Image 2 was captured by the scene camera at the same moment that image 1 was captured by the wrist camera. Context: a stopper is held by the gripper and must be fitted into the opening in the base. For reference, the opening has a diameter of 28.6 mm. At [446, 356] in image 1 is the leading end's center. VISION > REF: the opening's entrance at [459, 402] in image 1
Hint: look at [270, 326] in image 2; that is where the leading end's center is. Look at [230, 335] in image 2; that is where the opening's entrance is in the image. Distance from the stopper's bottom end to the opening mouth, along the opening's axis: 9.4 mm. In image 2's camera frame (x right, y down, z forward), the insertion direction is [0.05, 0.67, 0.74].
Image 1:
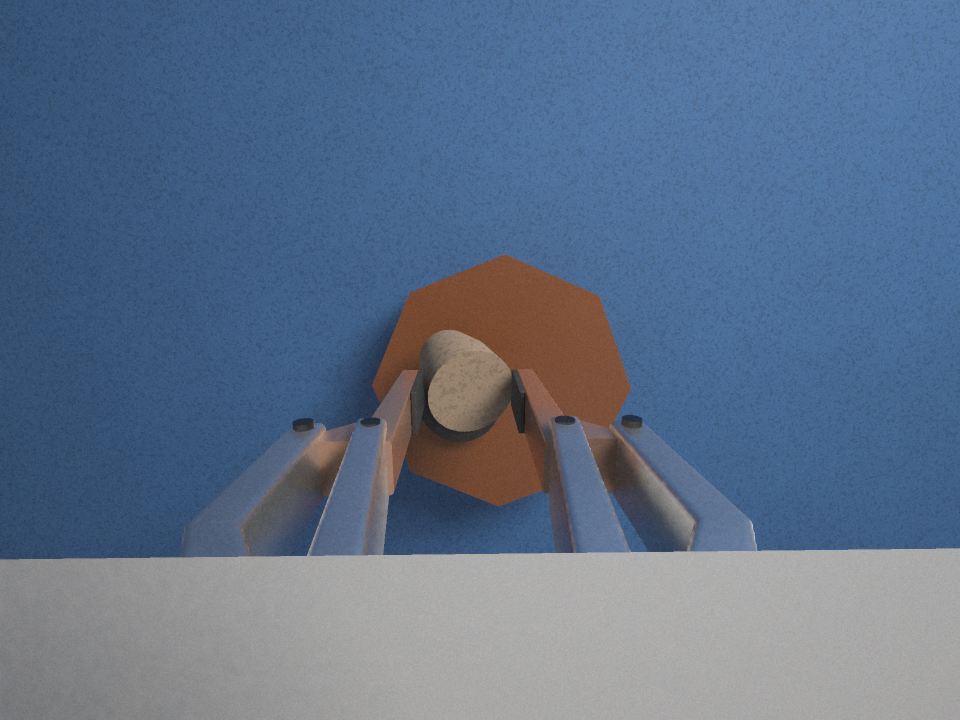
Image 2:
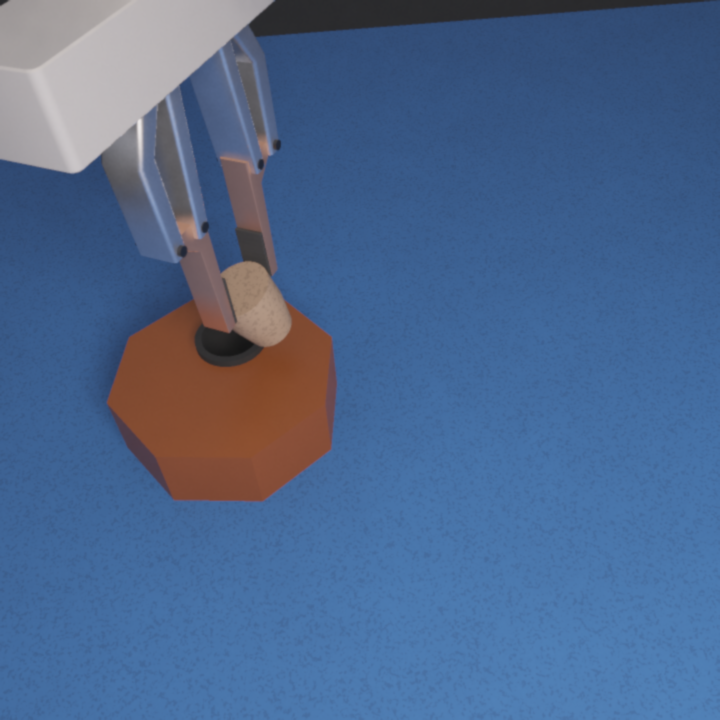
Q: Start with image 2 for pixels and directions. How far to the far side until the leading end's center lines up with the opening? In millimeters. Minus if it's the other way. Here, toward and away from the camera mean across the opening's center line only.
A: +9.9

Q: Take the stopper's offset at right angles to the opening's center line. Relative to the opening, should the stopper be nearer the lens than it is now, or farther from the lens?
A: Farther

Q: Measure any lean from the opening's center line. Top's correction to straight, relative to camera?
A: 6° away from the camera.

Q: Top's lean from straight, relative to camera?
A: 6° toward the camera.
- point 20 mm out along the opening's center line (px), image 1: [458, 417]
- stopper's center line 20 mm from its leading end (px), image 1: [461, 377]
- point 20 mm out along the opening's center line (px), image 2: [222, 305]

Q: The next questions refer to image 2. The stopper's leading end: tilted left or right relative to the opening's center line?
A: right
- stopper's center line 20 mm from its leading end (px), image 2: [251, 304]
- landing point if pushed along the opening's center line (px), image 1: [447, 351]
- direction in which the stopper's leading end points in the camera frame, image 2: [0.35, 0.48, 0.80]
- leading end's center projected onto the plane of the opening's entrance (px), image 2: [273, 340]

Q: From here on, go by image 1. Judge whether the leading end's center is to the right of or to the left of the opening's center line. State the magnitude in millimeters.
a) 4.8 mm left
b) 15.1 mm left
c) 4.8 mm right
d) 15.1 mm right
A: a

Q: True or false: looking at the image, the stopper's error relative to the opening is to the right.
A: False
